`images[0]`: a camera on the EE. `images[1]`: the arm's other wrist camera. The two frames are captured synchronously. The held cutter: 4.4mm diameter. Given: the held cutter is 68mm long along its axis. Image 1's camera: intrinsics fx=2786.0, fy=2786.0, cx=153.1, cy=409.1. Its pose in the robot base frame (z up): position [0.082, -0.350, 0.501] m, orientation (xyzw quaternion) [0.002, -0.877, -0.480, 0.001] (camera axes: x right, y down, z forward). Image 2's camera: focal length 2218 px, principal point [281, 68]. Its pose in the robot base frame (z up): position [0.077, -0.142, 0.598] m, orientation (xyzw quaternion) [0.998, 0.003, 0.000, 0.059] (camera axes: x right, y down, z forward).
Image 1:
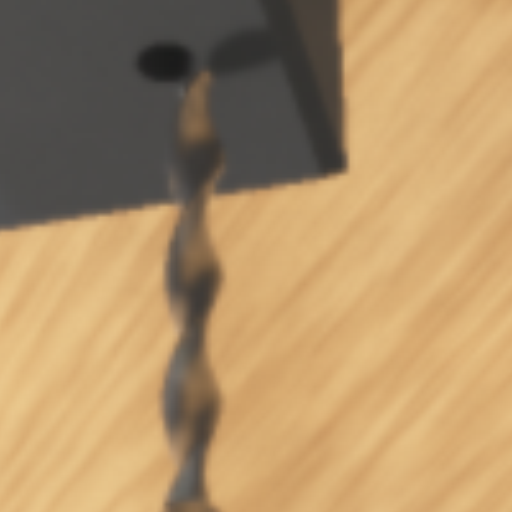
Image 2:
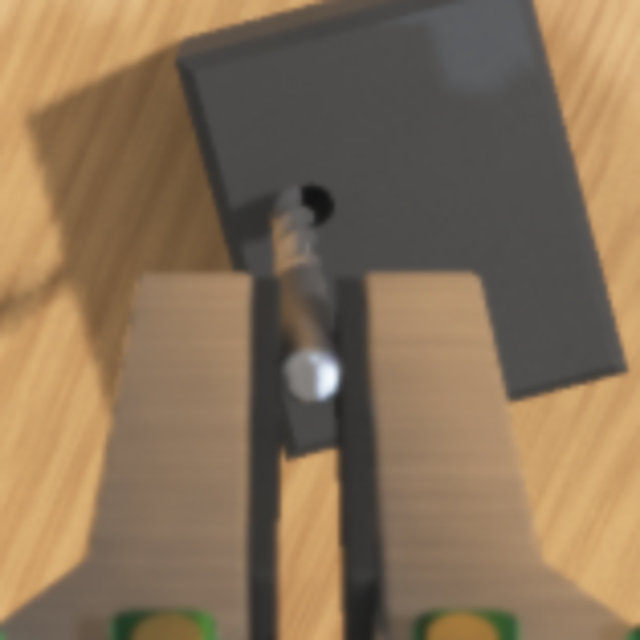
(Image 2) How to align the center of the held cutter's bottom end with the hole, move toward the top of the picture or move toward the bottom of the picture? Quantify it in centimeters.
0.0 cm

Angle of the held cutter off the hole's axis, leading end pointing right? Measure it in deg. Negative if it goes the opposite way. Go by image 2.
-1.1
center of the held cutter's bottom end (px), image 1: [196, 89]
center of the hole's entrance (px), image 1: [166, 63]
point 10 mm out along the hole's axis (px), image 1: [166, 167]
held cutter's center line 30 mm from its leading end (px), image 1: [192, 419]
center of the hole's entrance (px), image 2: [312, 206]
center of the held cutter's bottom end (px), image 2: [291, 206]
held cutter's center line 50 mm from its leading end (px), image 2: [304, 320]
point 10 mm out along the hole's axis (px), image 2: [313, 223]
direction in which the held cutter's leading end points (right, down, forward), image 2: [-0.02, -0.13, 0.99]
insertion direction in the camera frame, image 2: [0.00, -0.12, 0.99]
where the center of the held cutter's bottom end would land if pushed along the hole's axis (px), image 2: [290, 202]
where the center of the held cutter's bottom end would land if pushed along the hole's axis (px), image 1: [196, 66]
